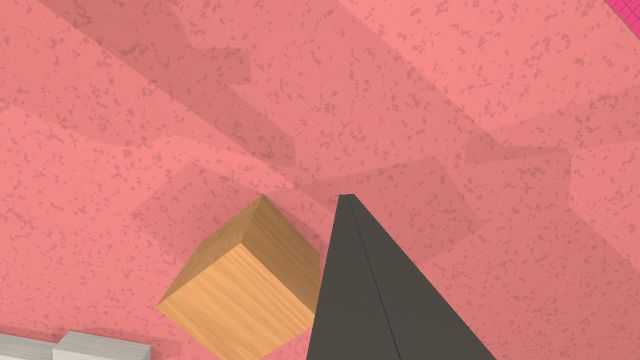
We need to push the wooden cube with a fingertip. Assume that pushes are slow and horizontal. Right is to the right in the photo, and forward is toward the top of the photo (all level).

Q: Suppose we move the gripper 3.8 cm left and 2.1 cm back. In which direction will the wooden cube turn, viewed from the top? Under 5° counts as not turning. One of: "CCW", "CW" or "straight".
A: CCW

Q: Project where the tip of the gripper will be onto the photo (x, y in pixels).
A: (253, 253)

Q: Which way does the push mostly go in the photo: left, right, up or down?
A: left

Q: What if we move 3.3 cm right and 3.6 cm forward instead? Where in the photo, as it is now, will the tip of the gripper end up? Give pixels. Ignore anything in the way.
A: (440, 115)

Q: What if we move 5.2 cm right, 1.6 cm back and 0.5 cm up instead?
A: (475, 249)

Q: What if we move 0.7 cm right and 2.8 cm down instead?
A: (356, 183)
